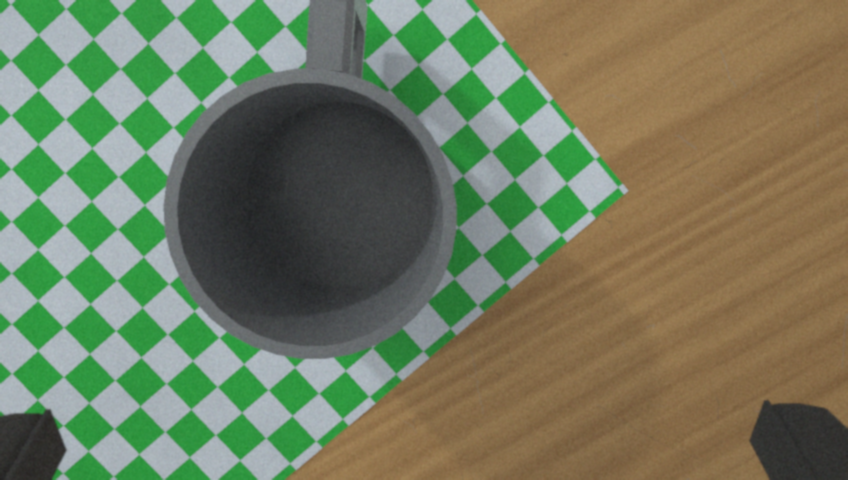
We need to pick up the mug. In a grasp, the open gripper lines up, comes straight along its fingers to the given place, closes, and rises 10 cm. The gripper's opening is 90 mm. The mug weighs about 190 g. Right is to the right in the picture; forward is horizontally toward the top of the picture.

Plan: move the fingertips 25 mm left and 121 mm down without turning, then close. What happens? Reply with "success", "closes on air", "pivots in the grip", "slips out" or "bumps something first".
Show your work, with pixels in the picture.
Open fingertips: (174, 268) and (476, 266)
Their height above the table: 56 mm
Way in: clear.
The fingers overlap it by 31 mm from their tips.
Width at the pads: 68 mm
Once gripped, the pads press on it about 20° from head-on.
Weight: about 190 g
Center of mass: (332, 184)
The pads can hold that.
Answer: success

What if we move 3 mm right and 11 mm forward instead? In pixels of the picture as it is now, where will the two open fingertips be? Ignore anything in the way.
(74, 346) and (781, 339)
